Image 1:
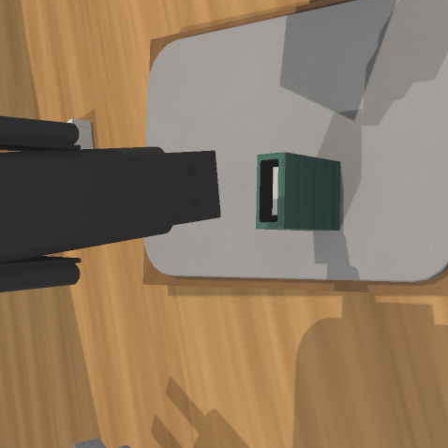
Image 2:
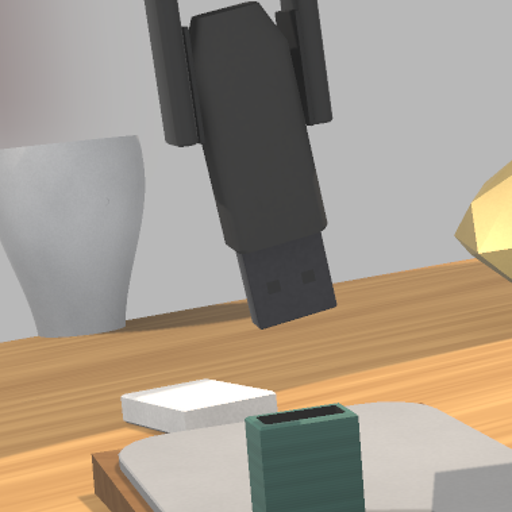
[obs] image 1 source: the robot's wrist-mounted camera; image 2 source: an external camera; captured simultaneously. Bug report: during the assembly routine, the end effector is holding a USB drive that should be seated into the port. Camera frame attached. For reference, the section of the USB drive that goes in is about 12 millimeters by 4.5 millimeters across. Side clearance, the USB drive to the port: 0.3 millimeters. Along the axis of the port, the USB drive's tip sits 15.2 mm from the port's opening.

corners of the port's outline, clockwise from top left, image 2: x=255, y=417, x=335, y=404, x=346, y=412, x=265, y=424
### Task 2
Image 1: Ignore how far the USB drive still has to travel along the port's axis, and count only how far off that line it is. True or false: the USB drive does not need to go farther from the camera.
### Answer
False
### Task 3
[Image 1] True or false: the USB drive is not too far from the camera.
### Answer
True
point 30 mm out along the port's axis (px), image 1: x=130, y=176
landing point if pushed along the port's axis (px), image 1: x=272, y=190
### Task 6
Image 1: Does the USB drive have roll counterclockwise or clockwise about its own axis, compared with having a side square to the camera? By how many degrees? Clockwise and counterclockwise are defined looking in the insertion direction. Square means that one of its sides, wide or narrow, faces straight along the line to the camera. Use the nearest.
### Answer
clockwise, 4°
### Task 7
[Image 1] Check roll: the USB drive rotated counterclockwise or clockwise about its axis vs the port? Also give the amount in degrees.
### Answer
clockwise, 2°
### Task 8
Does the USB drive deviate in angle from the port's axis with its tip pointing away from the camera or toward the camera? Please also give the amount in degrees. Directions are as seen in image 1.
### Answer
away, 5°
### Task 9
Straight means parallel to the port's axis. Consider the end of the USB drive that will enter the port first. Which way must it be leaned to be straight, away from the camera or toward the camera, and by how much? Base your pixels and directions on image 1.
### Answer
Toward the camera, 5°
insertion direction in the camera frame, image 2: [0.09, 0.98, 0.16]
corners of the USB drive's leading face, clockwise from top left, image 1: x=197, y=151, x=216, y=150, x=222, y=217, x=203, y=217
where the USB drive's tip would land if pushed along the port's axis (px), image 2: x=302, y=416
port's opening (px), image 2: x=300, y=414
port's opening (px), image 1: x=269, y=190
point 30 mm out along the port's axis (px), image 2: x=285, y=214
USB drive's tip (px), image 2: x=294, y=315
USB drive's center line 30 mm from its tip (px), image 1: x=44, y=201
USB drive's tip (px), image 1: x=209, y=184
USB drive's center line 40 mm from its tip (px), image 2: x=233, y=47
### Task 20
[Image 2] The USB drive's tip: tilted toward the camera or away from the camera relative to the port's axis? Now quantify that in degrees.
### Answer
away, 7°
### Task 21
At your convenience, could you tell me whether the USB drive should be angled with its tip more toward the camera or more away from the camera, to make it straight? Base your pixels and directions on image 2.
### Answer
Toward
